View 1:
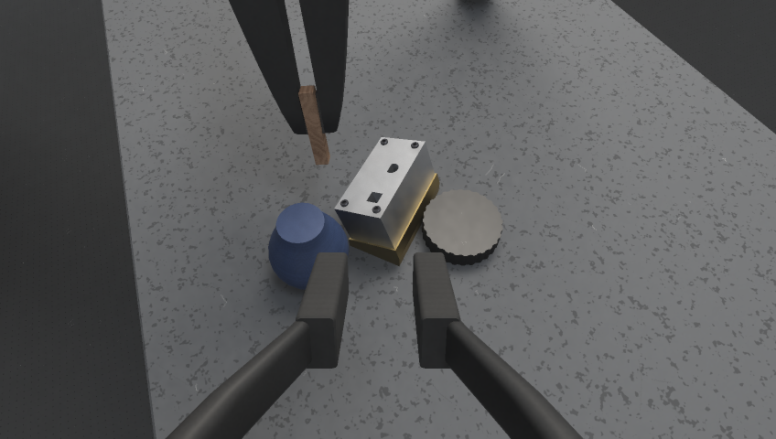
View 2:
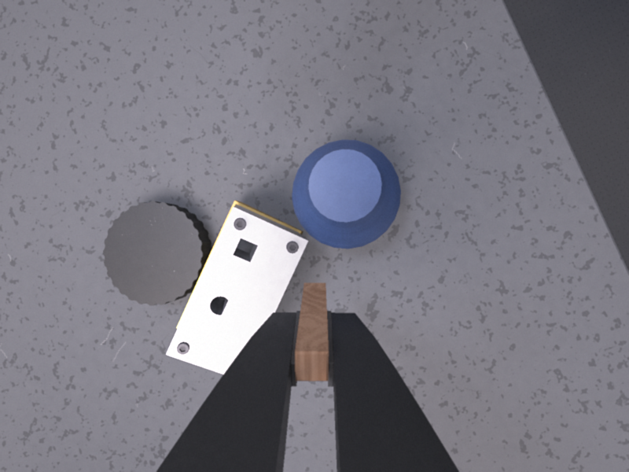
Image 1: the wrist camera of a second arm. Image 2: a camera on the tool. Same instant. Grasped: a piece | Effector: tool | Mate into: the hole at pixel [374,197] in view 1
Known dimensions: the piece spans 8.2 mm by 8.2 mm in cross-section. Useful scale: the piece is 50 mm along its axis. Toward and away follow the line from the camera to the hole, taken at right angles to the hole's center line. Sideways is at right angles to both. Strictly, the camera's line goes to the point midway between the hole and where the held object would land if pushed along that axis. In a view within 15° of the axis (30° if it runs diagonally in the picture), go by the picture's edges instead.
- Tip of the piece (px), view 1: [323, 161]
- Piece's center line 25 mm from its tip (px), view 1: [315, 127]
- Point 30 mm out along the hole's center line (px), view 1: [359, 164]
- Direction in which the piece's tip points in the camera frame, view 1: [0.09, 0.71, 0.69]
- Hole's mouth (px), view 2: [245, 250]
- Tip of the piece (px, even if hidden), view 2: [315, 292]
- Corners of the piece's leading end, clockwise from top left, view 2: [305, 283], [324, 283], [324, 301], [305, 301]
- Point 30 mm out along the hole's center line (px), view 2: [244, 264]
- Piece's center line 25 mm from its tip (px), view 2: [313, 321]
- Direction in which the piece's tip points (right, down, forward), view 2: [0.02, -0.22, 0.98]
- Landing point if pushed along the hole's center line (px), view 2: [304, 275]
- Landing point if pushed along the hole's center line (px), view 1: [339, 191]
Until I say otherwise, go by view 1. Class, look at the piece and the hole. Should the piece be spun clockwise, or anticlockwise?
clockwise
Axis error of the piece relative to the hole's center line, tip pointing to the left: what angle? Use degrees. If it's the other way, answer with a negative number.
12.3
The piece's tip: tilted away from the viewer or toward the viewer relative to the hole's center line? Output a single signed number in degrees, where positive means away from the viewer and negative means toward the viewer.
-0.5
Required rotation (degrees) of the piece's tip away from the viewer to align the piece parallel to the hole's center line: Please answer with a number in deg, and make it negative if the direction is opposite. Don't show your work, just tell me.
0.5
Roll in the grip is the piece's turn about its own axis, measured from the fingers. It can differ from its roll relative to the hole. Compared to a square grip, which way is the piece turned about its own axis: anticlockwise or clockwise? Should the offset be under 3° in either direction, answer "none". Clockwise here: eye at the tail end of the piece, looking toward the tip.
none
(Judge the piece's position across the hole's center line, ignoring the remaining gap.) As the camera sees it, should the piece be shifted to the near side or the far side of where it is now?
the near side
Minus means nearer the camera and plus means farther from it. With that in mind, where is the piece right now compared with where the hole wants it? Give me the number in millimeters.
+21.3 mm
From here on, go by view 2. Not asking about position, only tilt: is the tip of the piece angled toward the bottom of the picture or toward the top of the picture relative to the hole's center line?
Up
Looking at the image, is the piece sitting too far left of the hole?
No
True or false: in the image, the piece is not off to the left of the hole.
True
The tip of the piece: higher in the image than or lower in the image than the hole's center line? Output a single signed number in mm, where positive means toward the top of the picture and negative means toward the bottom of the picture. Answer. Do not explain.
-12.4
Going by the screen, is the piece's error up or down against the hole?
The error is down on the screen.
